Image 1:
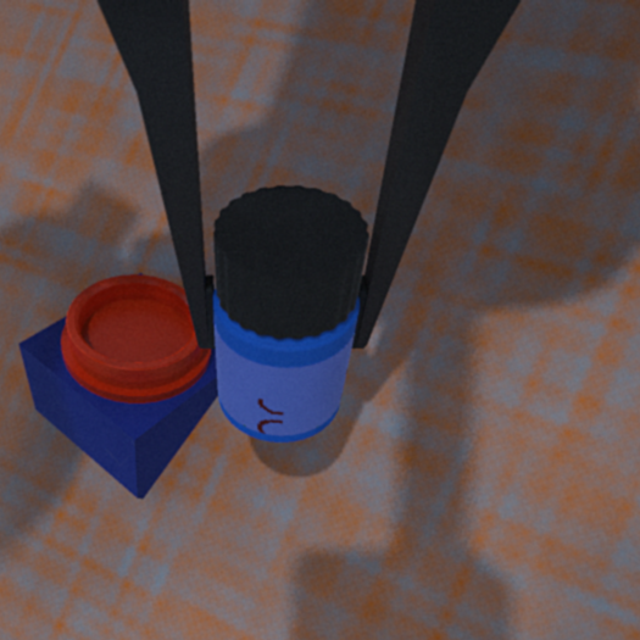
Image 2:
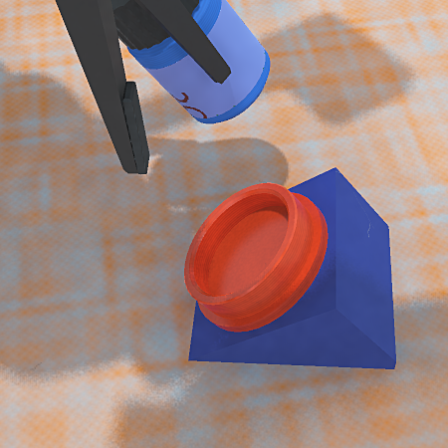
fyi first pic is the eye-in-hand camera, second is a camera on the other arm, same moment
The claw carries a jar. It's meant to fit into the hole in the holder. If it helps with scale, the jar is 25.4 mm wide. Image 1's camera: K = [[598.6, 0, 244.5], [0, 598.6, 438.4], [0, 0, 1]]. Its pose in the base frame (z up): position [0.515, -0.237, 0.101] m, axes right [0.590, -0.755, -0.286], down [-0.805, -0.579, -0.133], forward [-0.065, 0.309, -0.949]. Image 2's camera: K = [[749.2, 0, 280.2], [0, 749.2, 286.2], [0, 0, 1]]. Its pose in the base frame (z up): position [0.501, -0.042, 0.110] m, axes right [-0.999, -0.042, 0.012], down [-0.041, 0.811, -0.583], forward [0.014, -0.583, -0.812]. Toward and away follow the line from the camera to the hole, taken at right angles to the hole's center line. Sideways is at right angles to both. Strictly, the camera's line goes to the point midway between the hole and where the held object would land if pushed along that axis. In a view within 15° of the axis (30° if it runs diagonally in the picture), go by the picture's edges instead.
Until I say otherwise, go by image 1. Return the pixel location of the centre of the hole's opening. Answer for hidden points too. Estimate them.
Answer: (137, 318)
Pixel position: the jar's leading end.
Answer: (278, 399)
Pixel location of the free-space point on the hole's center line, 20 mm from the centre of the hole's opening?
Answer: (134, 250)
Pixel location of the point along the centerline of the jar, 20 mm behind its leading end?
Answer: (283, 329)
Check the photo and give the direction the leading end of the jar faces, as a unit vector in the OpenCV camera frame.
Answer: [0.00, 0.59, 0.81]
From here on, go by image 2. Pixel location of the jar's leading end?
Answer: (233, 88)
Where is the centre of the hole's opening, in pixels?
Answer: (237, 241)
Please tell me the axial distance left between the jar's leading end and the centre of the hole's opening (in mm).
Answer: 9.0 mm
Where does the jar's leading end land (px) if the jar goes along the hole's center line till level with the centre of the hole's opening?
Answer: (254, 110)
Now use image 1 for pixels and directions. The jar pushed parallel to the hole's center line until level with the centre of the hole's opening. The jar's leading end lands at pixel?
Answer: (272, 424)
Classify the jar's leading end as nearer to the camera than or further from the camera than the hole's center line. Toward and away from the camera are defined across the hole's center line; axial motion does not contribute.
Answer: Nearer
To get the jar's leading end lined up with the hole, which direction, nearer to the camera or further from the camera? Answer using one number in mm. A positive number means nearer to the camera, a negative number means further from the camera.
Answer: -29.4
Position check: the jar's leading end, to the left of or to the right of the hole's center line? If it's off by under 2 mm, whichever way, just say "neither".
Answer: Right
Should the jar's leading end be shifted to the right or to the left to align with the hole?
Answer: Left
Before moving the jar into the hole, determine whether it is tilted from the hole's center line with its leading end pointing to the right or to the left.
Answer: Right
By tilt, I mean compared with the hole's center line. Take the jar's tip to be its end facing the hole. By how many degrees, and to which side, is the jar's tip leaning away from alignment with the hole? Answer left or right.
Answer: 6.9 degrees, right
